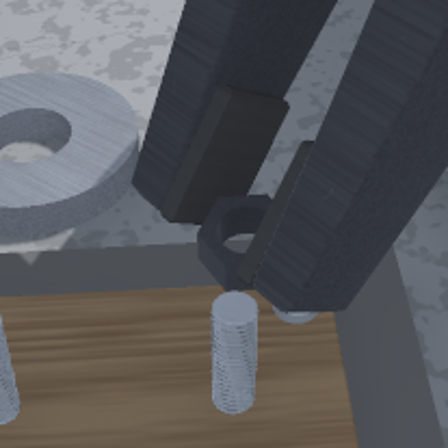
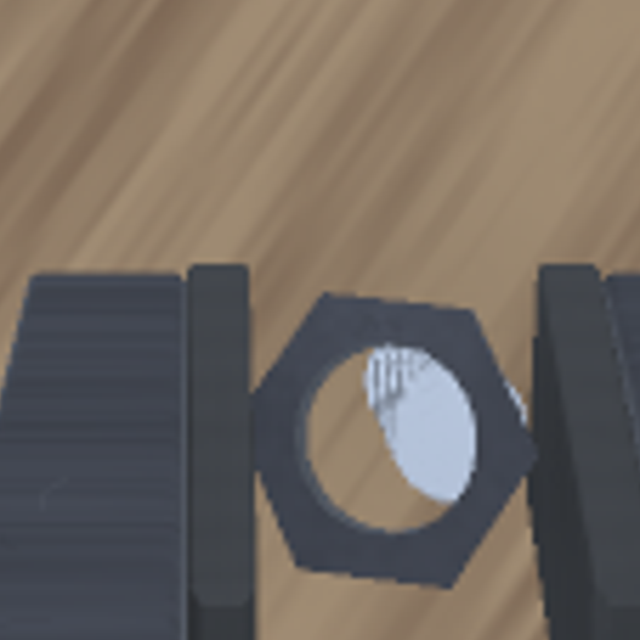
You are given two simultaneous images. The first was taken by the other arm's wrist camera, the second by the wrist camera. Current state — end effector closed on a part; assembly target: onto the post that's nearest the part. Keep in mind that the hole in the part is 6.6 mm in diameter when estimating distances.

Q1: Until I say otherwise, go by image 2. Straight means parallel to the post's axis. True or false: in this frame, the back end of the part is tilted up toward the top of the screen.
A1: True
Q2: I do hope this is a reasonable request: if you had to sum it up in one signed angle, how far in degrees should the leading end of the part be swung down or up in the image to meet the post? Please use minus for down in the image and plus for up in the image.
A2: +7°
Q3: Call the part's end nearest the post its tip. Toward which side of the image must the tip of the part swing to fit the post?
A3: Left
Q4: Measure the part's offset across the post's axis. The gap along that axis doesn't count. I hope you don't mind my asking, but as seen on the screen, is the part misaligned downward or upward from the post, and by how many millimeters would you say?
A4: Upward, 1.5 mm
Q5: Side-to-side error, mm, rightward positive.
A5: -3.7 mm
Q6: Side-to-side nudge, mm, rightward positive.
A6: 3.7 mm
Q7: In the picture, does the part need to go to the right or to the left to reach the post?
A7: It needs to go to the right.
